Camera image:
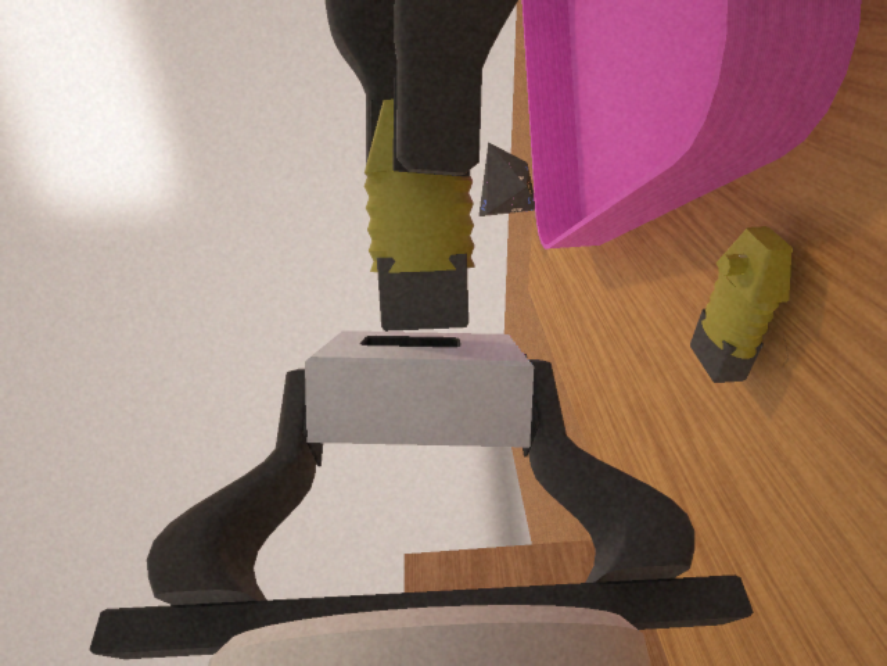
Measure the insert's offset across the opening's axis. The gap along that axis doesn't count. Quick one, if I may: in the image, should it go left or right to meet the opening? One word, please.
left
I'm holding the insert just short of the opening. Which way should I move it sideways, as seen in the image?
Left.
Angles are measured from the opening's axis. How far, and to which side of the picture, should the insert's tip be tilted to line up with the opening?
3.7° to the left
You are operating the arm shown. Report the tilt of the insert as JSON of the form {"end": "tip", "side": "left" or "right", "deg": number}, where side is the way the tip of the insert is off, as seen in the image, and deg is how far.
{"end": "tip", "side": "right", "deg": 3.7}
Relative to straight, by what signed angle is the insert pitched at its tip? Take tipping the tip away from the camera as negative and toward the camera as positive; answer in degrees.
-2.0°
